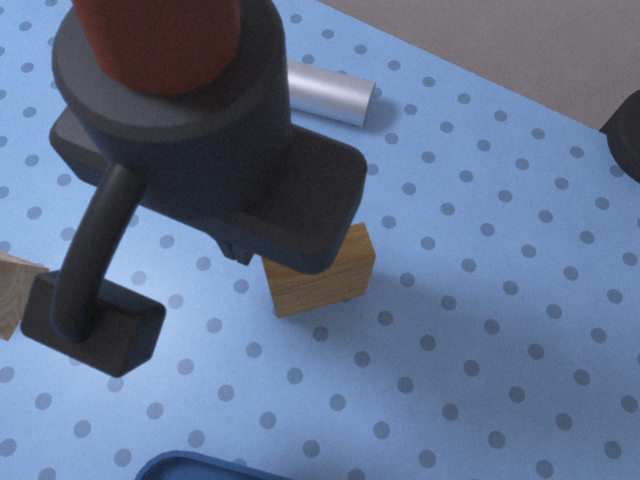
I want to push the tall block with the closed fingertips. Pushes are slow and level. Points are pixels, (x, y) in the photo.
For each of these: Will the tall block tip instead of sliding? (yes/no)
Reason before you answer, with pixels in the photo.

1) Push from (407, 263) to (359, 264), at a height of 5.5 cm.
Center of mass: (317, 274)
The push is 5.5 cm up, and the edge of the base is 3.3 cm past the center of mass.
Tipping takes table friction over about 0.6, and most tables have less.
Answer: no
